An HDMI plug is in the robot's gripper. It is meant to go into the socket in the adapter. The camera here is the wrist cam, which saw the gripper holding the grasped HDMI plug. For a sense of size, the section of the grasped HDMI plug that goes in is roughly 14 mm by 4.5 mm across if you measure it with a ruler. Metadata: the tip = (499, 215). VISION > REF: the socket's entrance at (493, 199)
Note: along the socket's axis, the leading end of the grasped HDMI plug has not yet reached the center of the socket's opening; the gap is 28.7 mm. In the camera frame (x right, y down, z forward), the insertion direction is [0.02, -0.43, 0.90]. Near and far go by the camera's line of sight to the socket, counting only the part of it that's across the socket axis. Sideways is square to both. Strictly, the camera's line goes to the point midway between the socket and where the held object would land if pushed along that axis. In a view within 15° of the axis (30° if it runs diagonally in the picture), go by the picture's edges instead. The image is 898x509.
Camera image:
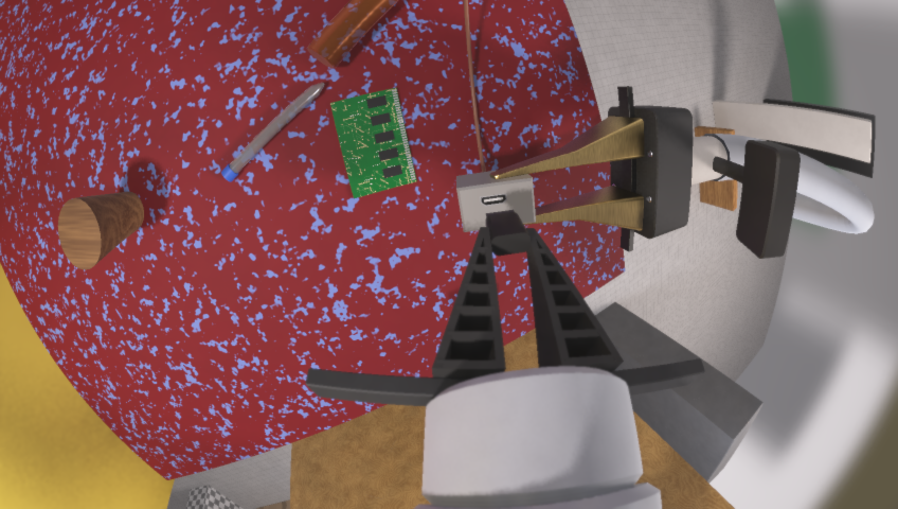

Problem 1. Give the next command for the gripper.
It's lined up and straight, so push it straight in.
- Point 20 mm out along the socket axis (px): (497, 210)
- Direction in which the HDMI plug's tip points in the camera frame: [0.01, -0.43, 0.90]
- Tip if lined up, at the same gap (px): (500, 215)
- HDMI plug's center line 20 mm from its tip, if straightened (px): (505, 230)
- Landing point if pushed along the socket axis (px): (493, 199)
